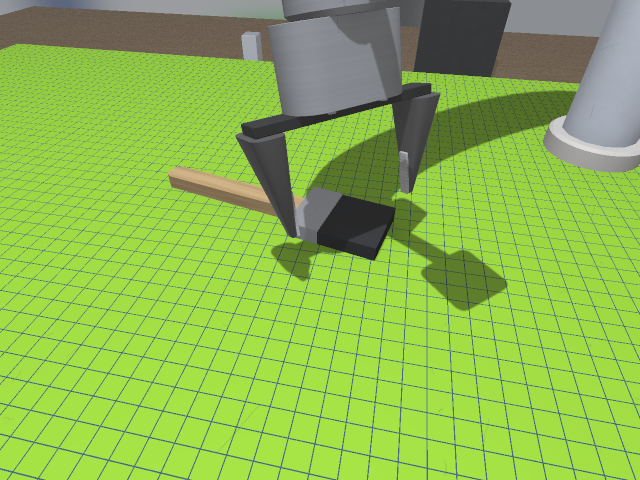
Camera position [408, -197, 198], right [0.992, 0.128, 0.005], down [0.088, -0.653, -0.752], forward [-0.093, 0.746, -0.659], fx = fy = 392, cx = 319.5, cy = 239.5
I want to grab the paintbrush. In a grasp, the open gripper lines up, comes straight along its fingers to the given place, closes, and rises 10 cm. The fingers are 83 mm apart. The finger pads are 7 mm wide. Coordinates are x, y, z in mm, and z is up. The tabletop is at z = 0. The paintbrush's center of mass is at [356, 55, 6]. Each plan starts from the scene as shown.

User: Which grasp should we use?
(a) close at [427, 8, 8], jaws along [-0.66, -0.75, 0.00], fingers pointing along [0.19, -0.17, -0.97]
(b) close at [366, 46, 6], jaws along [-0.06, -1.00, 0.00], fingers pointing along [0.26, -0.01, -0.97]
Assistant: (b)
